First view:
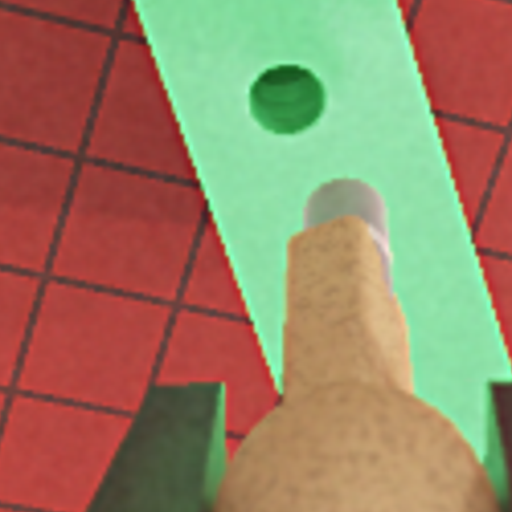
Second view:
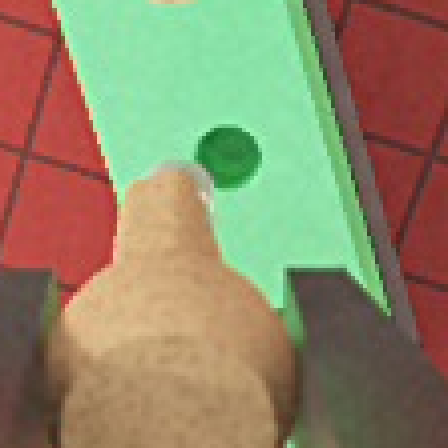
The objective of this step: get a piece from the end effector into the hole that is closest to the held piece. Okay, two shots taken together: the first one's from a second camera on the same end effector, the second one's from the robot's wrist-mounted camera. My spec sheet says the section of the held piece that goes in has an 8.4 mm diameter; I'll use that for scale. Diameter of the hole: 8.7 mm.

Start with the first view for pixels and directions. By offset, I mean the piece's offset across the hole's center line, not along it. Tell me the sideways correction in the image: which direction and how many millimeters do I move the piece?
Left, 4 mm
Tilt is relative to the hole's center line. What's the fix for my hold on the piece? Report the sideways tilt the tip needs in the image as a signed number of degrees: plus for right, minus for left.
-4°
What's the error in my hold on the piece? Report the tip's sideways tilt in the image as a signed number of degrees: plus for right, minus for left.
4°
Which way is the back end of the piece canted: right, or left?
It's canted left.
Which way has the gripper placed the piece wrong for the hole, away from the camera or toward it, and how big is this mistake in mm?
Away from the camera, 3 mm.
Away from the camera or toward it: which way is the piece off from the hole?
away
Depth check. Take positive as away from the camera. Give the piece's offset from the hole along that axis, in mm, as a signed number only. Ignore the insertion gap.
+3
